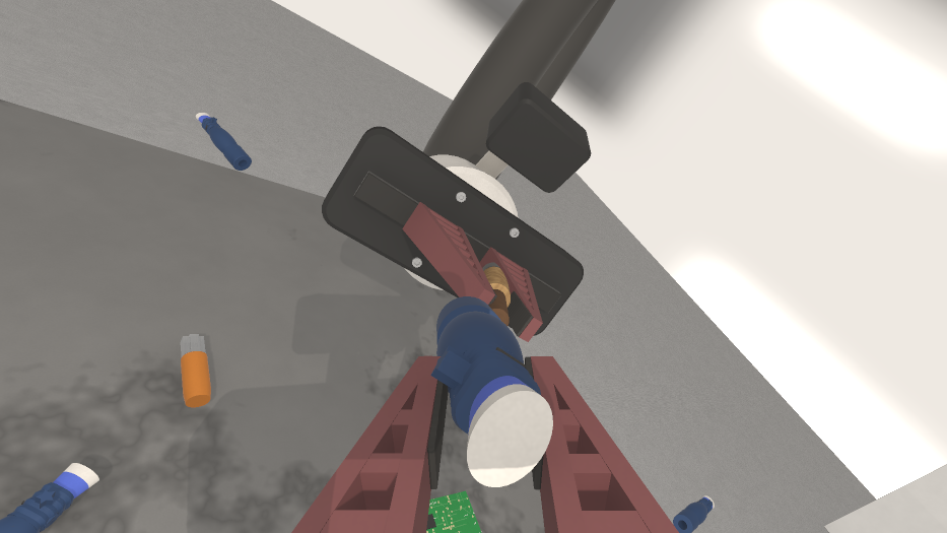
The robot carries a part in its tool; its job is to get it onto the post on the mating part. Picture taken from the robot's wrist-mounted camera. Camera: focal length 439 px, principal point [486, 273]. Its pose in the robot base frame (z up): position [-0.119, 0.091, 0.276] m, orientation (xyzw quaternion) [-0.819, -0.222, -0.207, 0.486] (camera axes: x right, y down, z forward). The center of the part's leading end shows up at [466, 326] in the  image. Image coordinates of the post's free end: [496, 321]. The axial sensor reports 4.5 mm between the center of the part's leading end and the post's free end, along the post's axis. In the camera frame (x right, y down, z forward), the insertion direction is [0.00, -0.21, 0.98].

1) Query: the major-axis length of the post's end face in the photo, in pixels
19
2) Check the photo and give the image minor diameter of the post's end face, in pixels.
18
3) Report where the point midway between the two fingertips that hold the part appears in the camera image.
[485, 374]
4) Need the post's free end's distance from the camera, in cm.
14.3 cm
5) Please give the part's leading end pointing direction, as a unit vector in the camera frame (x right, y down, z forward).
[-0.12, -0.07, 0.99]
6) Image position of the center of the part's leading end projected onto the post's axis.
[497, 325]
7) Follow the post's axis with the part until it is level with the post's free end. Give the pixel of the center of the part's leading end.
[467, 321]
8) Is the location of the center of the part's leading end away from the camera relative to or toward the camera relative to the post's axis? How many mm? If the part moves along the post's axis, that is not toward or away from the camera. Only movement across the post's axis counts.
0.4 mm away
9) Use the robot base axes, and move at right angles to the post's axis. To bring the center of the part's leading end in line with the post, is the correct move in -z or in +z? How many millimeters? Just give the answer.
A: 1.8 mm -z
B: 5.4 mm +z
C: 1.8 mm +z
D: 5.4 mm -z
B
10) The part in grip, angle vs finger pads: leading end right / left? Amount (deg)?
7° left
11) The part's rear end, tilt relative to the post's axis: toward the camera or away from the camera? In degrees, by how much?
9° toward
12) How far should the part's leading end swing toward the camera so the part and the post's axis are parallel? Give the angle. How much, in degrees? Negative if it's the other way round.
9
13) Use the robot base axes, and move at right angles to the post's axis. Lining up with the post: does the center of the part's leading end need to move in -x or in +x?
+x
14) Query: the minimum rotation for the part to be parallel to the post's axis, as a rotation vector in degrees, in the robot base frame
[11, 0, -1]
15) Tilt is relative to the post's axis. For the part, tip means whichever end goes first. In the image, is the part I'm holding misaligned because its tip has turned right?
No
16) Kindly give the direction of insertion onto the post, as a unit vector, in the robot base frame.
[0.00, 0.96, -0.28]
